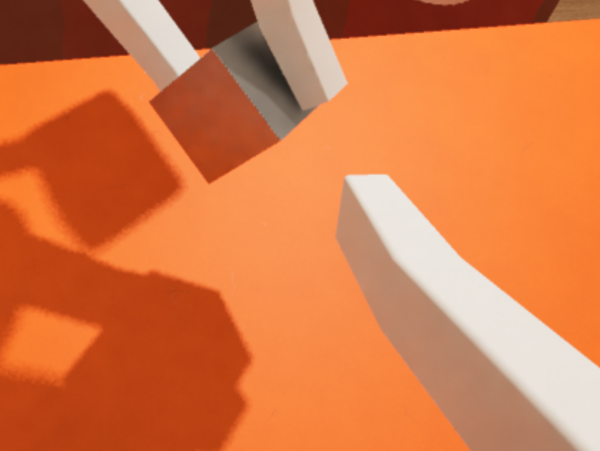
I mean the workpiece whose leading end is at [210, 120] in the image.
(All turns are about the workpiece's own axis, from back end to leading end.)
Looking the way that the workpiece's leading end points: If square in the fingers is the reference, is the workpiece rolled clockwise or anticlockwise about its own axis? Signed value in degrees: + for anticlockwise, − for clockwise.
-11

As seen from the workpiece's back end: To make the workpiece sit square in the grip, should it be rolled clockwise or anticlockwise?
Anticlockwise

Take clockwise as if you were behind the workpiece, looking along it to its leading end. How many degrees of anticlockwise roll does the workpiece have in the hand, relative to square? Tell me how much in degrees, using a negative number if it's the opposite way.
-11

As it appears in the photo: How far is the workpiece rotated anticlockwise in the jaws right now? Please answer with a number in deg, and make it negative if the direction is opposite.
+11
